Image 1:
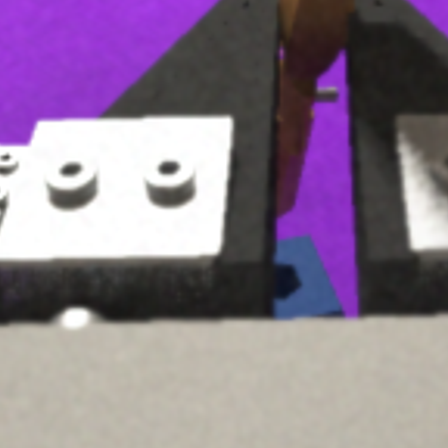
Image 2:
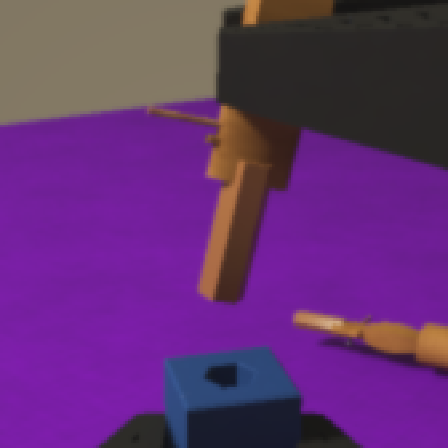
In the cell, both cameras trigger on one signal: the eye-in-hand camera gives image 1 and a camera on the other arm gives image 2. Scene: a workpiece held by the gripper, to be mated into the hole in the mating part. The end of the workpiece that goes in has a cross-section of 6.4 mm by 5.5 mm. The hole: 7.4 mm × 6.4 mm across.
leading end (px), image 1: (272, 201)
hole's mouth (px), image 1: (276, 280)
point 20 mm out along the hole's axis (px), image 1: (280, 161)
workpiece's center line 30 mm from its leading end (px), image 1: (305, 43)
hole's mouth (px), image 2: (230, 374)
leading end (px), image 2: (220, 296)
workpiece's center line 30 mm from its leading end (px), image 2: (273, 71)
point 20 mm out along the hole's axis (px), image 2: (231, 240)
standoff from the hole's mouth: 12.4 mm
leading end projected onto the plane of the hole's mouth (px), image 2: (220, 377)
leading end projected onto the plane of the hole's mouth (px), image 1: (270, 273)

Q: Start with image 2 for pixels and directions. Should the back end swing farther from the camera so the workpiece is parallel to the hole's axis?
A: no

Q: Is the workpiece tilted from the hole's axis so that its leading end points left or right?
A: left

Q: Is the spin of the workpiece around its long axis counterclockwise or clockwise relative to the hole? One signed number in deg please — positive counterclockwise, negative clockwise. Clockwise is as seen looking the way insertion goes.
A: -5

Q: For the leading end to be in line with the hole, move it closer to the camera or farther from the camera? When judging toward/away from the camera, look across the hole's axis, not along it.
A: farther
